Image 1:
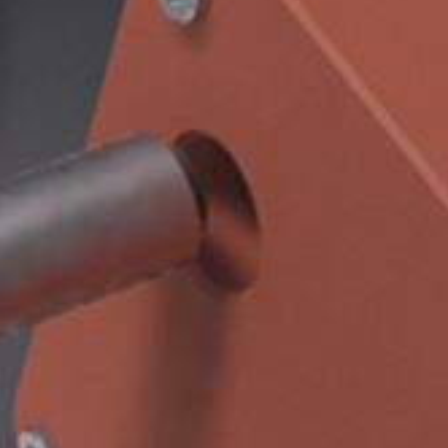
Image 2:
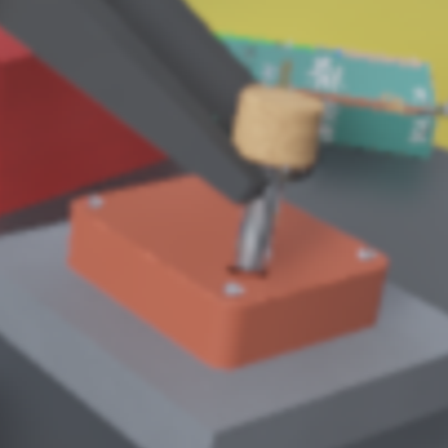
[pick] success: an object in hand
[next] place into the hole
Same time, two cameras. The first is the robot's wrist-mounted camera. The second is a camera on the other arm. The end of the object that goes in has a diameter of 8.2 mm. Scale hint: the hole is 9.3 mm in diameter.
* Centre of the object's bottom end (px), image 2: (248, 268)
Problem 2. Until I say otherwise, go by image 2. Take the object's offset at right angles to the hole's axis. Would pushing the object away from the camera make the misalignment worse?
No
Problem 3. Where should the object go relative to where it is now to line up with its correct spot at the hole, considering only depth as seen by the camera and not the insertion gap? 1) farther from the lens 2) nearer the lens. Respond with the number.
1
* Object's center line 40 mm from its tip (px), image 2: (282, 106)
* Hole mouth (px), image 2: (247, 270)
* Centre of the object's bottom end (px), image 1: (182, 190)
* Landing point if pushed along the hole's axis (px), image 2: (247, 273)
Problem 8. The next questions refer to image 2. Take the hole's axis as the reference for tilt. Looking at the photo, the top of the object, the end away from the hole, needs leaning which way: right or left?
left
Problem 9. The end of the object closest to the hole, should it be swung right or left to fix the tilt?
It should be swung right.
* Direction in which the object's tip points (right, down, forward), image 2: [-0.17, 0.96, 0.24]
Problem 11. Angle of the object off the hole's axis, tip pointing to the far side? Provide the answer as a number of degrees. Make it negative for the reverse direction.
-5.9
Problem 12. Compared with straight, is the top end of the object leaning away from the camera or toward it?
Away
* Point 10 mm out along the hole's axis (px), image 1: (57, 258)
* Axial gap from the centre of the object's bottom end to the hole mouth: 1 mm
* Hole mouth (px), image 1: (210, 216)
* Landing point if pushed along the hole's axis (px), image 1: (203, 184)
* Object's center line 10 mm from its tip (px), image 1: (28, 248)
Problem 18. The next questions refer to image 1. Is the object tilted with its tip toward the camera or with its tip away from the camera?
It's tilted 3.9° with its tip toward the camera.
